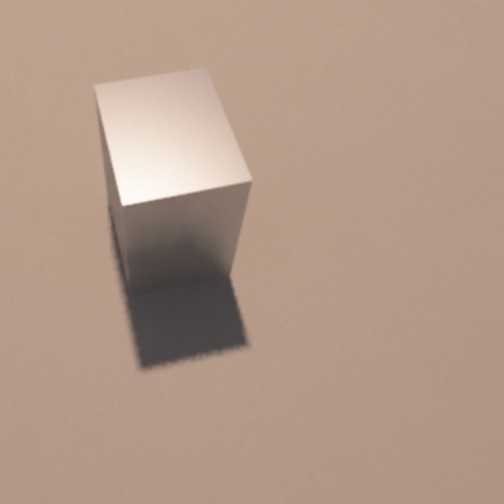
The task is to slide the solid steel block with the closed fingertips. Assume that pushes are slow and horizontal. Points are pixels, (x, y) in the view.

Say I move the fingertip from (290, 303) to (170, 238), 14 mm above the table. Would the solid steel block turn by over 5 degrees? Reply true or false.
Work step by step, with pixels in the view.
In the view, it goes mostly left.
The center of mass is at (166, 187). Projected to the push's height, it's at (166, 210).
The push's line passes below the center of mass.
Pushing left, below the center of mass, turns it clockwise.
Answer: true
